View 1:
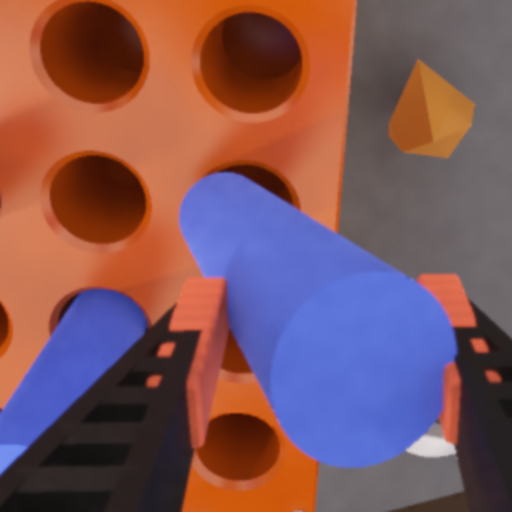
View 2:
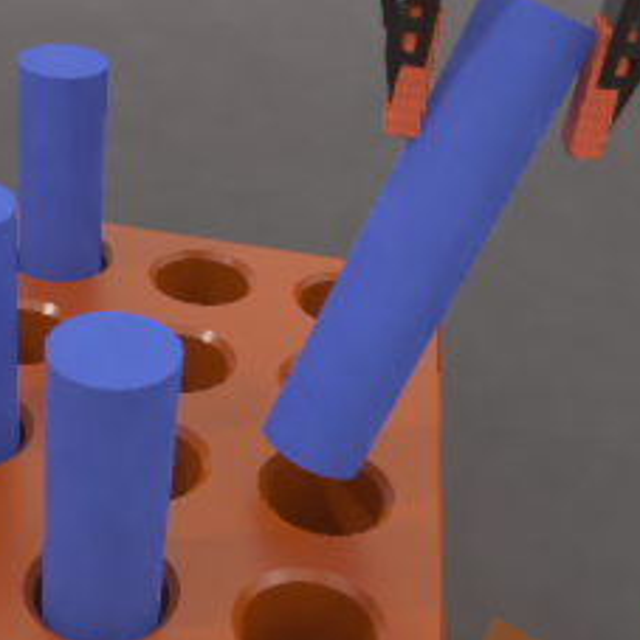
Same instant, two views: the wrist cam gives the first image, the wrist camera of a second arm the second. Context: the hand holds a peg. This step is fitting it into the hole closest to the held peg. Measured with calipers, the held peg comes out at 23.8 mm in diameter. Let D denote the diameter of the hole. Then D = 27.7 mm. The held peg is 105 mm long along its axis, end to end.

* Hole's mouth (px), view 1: (245, 212)
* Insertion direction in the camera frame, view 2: [-0.09, 0.81, 0.58]
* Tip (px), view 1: (223, 216)
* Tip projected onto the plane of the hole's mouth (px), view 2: (304, 477)
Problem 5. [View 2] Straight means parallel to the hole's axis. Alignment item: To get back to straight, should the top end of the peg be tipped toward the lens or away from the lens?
The top end should be tipped 15.4° toward the lens.
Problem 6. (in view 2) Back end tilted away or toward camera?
away
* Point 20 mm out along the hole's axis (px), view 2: (339, 419)
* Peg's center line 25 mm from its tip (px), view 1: (241, 234)
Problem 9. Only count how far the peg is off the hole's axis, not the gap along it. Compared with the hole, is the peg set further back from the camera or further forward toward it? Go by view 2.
Further back
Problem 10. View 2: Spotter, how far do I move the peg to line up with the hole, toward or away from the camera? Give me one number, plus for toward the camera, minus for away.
+2.3 mm
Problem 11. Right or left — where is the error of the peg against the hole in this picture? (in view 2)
Left
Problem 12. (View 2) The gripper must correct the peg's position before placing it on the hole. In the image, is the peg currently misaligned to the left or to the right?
To the left
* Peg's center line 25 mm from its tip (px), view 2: (359, 354)
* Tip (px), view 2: (310, 448)
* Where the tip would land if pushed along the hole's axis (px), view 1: (228, 203)
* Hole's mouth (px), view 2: (325, 488)
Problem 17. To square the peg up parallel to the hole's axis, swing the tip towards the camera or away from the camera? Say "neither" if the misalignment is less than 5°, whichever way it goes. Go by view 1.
Towards
